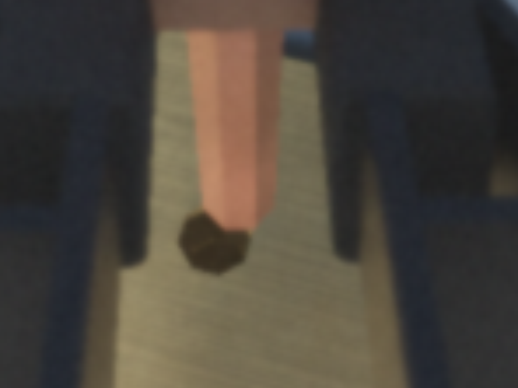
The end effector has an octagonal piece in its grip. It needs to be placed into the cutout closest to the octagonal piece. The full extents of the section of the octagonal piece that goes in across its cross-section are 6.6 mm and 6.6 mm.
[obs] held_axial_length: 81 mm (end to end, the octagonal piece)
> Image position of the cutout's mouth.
x=214, y=238
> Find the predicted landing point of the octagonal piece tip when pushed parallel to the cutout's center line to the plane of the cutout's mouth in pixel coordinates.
x=240, y=248
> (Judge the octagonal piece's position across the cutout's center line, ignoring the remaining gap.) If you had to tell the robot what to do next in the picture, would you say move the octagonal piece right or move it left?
I'd say move it left.
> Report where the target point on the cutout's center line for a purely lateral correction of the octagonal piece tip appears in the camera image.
x=210, y=181
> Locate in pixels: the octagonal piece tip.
x=239, y=193
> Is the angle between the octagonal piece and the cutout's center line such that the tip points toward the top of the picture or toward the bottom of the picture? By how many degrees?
0 degrees
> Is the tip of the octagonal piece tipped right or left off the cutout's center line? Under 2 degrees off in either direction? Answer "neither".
neither
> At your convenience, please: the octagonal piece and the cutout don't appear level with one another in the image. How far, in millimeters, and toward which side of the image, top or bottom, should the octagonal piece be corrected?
Toward the top, 1.1 mm
